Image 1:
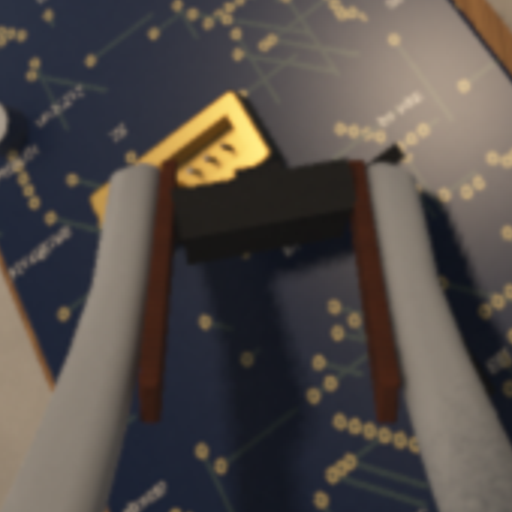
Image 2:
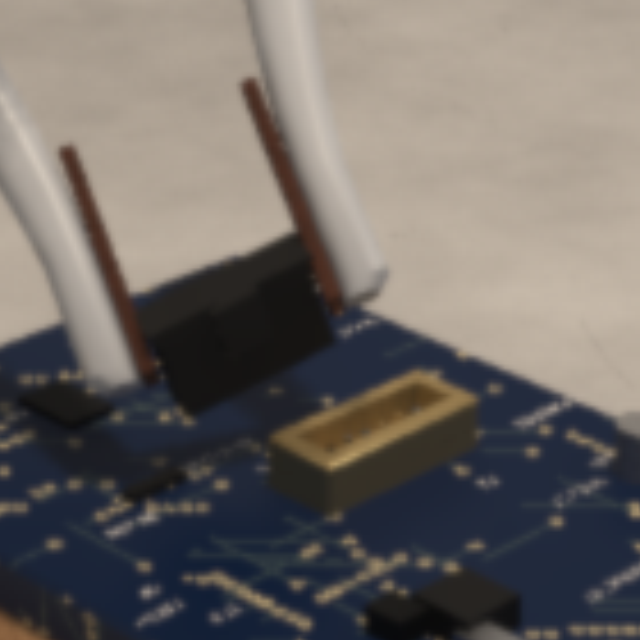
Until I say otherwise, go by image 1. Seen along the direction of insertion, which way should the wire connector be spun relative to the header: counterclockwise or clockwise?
It should be spun counterclockwise.

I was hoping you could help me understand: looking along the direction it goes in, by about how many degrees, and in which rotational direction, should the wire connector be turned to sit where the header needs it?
21° counterclockwise

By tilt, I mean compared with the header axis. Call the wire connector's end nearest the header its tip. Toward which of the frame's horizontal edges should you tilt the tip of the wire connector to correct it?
Toward the top edge

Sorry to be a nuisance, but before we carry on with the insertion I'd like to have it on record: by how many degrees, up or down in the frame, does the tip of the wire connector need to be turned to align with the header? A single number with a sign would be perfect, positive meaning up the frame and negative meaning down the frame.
+15°

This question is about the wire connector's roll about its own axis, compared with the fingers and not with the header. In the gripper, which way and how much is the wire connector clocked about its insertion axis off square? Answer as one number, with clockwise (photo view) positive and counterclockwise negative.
-10°

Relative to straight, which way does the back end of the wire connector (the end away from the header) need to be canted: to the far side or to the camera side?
Far side

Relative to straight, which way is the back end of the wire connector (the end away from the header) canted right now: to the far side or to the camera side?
Camera side

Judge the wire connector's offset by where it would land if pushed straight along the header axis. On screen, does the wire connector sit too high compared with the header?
No

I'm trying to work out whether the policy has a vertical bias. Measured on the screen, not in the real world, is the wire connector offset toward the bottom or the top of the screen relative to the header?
Bottom

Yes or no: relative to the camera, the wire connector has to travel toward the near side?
No

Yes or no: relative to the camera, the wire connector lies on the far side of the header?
No
